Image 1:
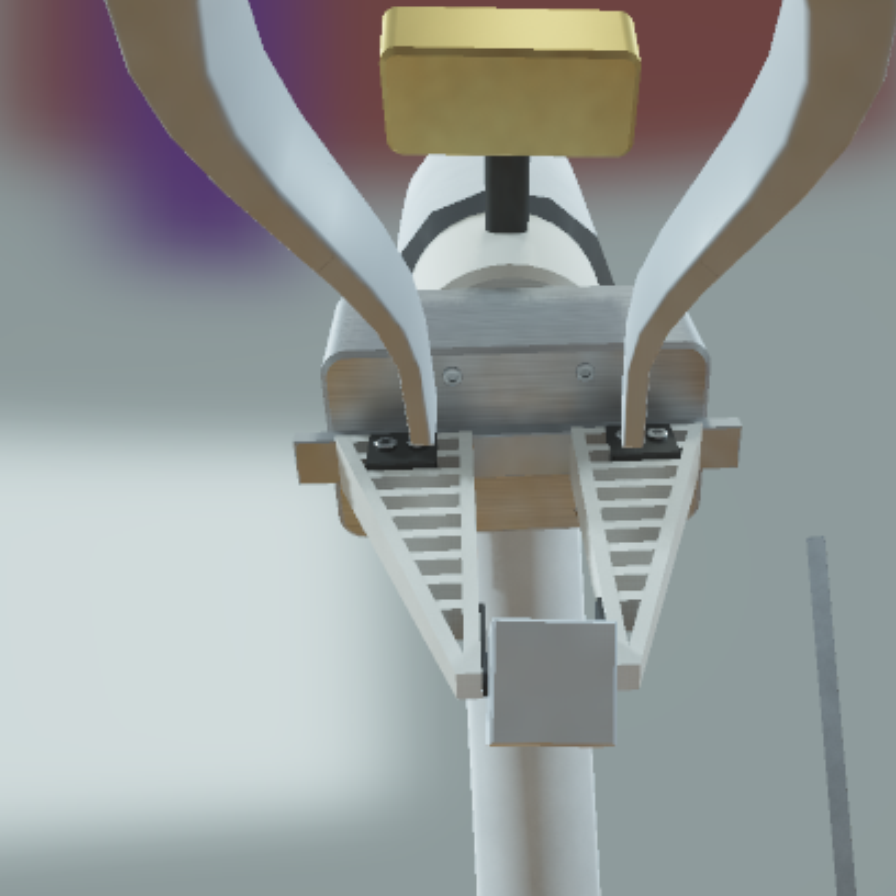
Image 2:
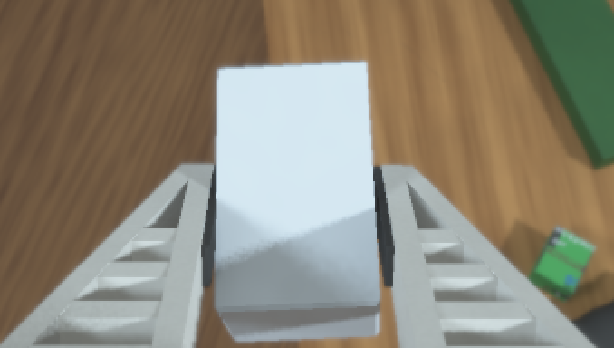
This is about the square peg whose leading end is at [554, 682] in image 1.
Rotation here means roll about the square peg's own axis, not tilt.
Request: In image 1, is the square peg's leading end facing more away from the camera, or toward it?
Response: Toward
